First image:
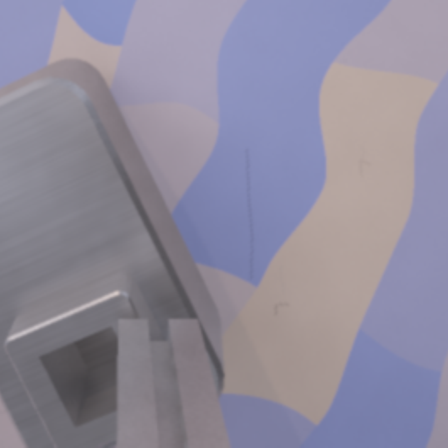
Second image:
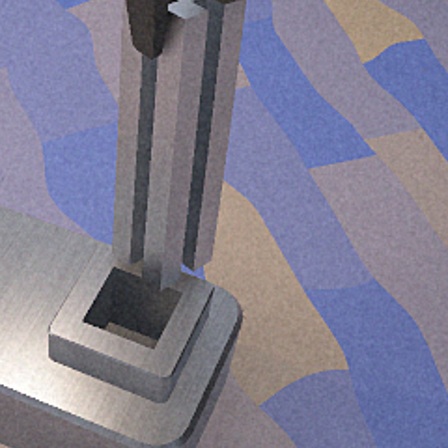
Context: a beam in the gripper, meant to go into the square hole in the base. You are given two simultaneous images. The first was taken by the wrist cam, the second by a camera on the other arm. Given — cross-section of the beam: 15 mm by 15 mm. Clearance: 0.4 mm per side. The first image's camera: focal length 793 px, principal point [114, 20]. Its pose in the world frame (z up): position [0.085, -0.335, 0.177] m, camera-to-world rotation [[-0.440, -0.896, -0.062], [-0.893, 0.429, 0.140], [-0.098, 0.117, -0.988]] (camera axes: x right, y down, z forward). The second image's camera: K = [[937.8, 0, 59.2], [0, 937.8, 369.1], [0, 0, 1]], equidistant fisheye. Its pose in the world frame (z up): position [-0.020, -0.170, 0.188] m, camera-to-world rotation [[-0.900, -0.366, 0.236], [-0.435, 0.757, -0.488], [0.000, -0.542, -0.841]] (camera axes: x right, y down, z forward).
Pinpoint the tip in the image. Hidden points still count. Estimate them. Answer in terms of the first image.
[158, 358]

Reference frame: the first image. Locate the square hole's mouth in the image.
[93, 377]

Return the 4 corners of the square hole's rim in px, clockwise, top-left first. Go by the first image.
[38, 356], [111, 325], [148, 398], [74, 427]

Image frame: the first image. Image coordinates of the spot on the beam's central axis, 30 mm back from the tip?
[167, 442]

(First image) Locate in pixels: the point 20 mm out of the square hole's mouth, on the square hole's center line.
[78, 444]

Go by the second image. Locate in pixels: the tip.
[161, 256]

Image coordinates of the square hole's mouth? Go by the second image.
[133, 306]

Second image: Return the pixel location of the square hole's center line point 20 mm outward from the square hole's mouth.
[139, 243]

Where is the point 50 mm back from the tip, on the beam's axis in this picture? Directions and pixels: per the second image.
[180, 49]

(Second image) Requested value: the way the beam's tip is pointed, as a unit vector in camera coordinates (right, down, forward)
[0.00, 0.66, 0.75]

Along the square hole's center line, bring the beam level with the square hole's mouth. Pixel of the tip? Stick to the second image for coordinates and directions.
[161, 261]

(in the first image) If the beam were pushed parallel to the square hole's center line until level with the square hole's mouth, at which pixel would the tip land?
[158, 353]

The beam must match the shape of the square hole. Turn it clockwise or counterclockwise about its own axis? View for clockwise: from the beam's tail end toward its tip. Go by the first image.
Counterclockwise

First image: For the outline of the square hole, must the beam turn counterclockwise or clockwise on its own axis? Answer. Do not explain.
Counterclockwise

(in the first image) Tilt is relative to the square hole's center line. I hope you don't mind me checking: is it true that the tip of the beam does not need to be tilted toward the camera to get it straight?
No

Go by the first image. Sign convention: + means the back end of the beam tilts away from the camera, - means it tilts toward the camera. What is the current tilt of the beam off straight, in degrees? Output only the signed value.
-8

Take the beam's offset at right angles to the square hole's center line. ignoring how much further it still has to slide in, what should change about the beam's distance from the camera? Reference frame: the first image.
make it farther

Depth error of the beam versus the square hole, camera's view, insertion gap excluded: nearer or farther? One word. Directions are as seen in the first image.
nearer

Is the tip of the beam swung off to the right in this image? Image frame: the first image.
No.

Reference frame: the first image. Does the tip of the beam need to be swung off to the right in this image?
Yes.
